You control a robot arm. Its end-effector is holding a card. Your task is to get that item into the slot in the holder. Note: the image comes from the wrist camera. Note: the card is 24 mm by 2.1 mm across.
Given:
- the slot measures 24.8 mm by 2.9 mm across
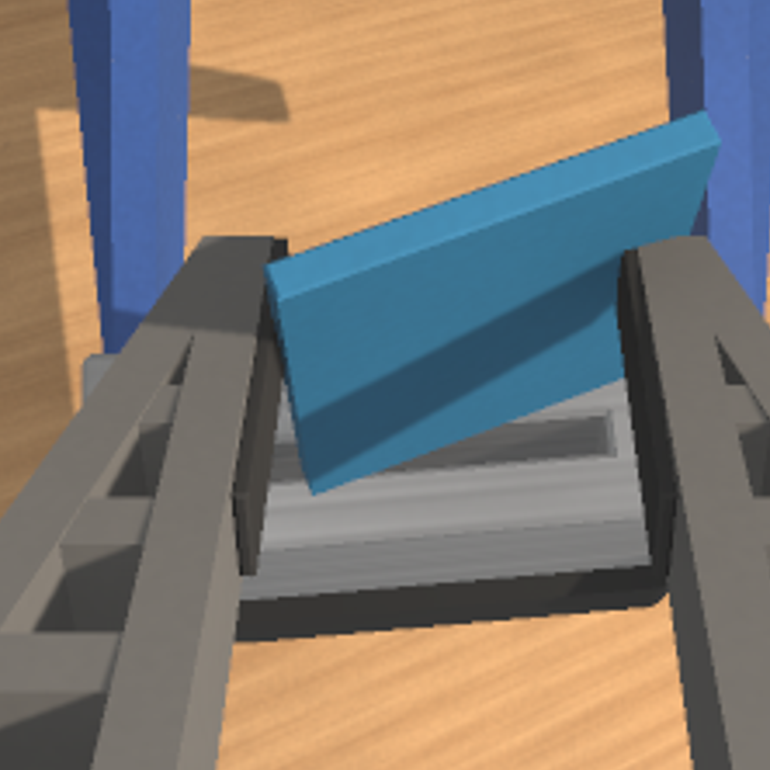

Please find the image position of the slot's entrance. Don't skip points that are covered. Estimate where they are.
[434, 447]
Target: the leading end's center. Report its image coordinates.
[474, 420]
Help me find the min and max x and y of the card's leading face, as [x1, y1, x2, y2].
[301, 346, 641, 497]
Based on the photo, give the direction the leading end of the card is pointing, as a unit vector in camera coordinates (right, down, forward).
[-0.02, 0.37, 0.93]
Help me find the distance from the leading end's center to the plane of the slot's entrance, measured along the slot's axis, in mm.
5.7
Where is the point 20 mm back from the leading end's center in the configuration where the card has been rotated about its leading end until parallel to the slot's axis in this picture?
[480, 302]
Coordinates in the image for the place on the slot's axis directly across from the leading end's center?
[433, 420]
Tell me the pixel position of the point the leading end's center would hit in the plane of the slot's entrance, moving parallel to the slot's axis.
[472, 447]
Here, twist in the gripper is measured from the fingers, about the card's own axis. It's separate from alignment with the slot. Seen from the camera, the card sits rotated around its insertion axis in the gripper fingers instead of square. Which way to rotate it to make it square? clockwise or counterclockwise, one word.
clockwise
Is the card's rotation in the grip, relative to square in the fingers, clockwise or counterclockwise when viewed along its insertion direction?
Counterclockwise
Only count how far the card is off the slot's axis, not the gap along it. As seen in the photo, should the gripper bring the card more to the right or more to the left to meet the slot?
It should bring it more to the left.
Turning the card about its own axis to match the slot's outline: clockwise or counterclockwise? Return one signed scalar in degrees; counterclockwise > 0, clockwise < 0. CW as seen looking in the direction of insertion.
-17
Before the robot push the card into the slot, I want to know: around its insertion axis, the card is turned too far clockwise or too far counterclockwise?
Too far counterclockwise
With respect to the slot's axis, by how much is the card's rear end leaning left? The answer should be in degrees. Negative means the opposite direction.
-1
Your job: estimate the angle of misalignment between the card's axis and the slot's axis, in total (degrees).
1
